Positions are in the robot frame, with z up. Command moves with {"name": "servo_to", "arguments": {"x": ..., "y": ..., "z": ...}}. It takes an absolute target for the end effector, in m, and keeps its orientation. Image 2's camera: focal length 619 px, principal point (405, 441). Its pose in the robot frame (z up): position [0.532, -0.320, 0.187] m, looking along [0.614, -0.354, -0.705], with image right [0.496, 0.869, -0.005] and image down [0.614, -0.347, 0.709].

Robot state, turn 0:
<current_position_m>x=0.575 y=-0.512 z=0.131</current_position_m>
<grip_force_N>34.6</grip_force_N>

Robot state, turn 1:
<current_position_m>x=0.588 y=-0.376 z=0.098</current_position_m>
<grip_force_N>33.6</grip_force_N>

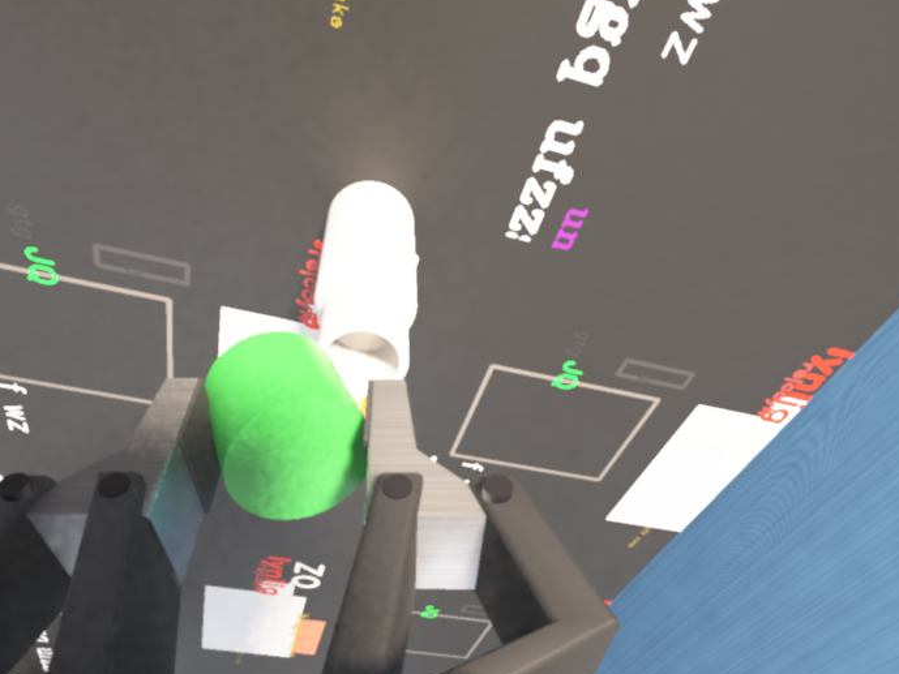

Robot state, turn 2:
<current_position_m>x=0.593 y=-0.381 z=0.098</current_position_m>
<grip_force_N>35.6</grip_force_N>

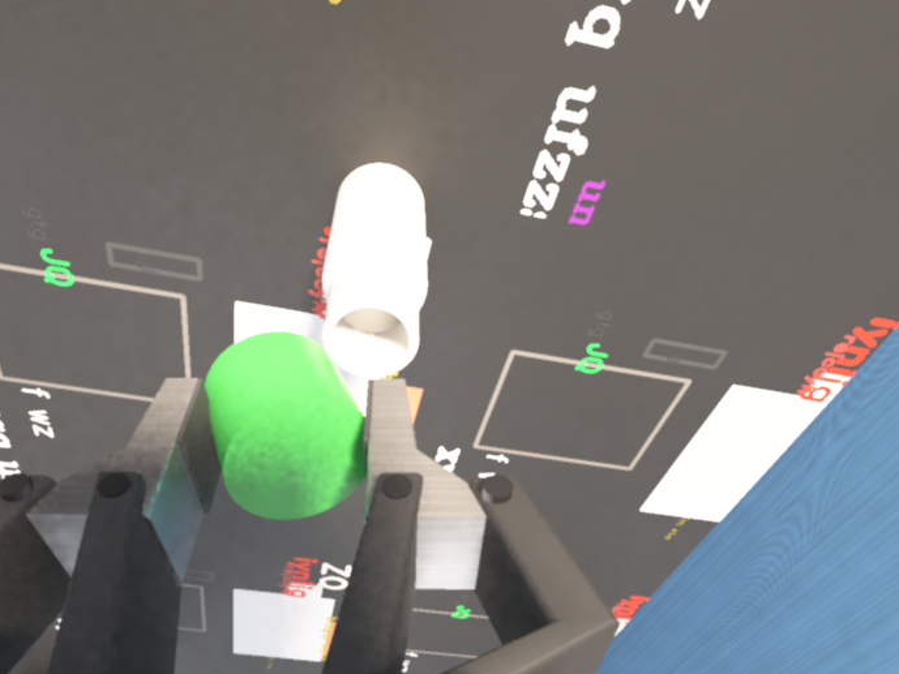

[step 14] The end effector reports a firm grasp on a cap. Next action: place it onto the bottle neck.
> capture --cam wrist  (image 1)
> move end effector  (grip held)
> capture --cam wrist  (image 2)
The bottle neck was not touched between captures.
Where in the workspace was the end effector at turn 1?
x=0.588 y=-0.376 z=0.098

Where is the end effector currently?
x=0.593 y=-0.381 z=0.098

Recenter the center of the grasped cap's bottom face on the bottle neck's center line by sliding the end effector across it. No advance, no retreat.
{"name": "servo_to", "arguments": {"x": 0.603, "y": -0.364, "z": 0.098}}
